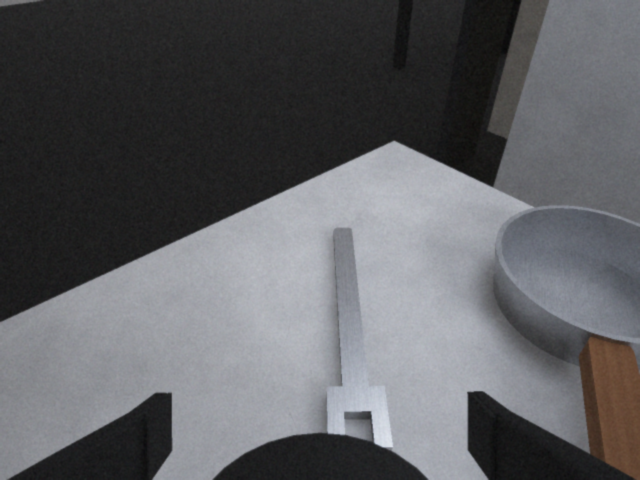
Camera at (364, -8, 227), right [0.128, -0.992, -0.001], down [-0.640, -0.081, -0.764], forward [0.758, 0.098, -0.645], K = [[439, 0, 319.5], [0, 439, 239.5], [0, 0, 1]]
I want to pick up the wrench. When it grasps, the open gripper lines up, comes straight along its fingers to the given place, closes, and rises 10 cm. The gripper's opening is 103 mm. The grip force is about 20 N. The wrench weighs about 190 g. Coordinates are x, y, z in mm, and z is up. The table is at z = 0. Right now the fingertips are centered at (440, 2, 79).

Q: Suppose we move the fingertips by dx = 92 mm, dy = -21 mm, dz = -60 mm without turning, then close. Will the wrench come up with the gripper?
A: No.
